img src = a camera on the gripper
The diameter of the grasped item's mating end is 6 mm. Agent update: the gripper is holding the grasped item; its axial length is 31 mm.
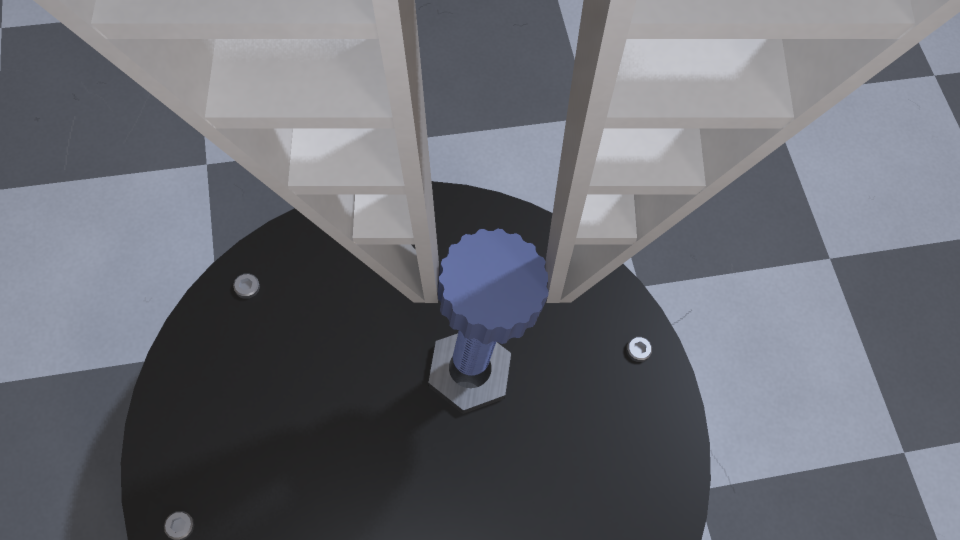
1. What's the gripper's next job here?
Swing the grasped item's upper end 2° left, pivoting on its leading end. Then slide it straight in.
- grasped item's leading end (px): (470, 358)
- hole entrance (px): (470, 367)
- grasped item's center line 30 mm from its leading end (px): (494, 279)
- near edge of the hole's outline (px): (466, 387)
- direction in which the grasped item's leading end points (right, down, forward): [-0.11, 0.43, 0.90]
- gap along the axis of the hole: 4.4 mm
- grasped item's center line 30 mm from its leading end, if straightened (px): (484, 279)
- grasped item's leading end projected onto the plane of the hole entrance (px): (469, 367)
